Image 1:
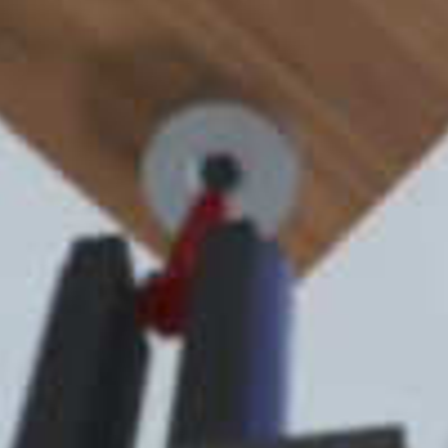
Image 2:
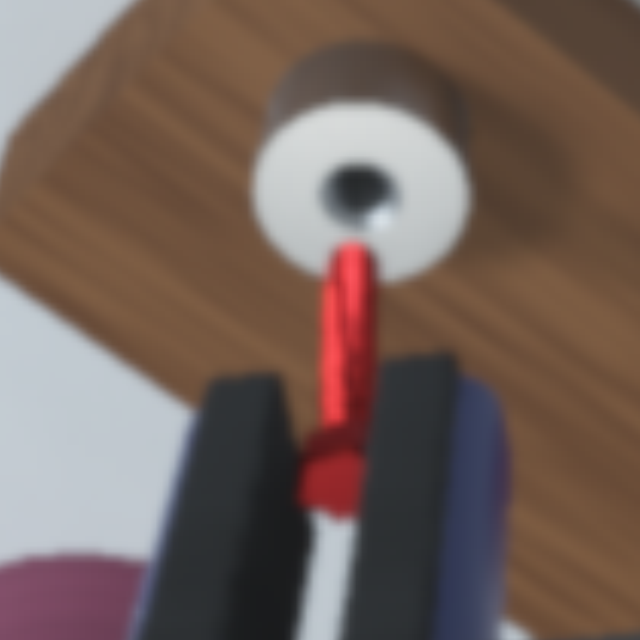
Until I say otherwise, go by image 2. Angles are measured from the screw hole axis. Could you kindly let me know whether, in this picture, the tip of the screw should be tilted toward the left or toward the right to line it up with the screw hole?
The tip should be tilted toward the right.
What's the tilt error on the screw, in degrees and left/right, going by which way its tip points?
2° left
